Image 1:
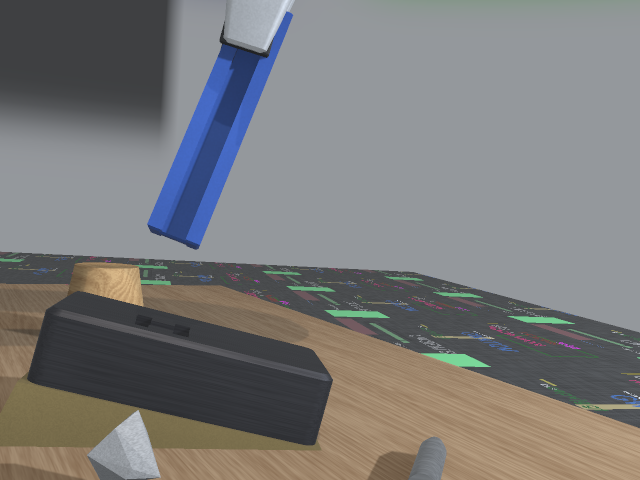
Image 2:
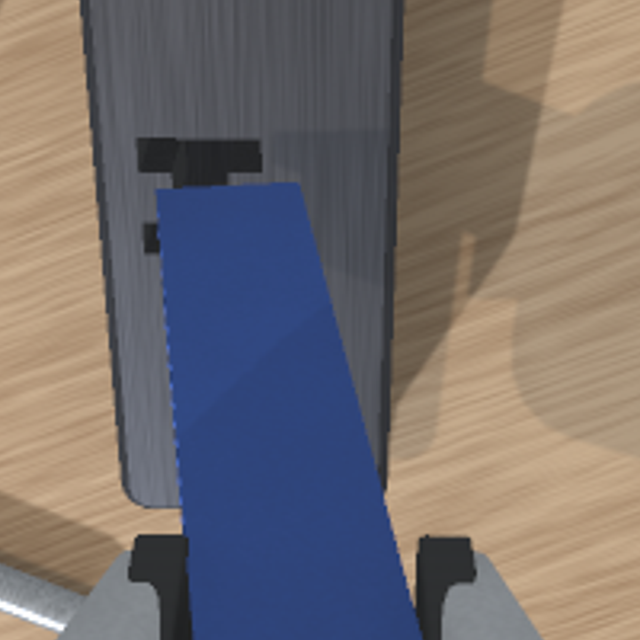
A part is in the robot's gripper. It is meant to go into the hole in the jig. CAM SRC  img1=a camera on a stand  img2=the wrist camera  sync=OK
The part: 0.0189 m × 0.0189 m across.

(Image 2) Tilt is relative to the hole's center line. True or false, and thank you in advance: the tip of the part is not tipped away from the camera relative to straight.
True
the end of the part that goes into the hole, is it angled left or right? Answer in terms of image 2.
left
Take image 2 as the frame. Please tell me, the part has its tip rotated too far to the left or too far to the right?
Too far to the left.
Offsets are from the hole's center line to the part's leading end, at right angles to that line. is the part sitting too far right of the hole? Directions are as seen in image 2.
yes
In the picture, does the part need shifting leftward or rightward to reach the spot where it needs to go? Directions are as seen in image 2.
It needs shifting leftward.
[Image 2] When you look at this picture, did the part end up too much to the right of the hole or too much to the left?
right
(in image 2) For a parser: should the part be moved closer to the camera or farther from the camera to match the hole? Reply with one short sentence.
It should be moved farther from the camera.
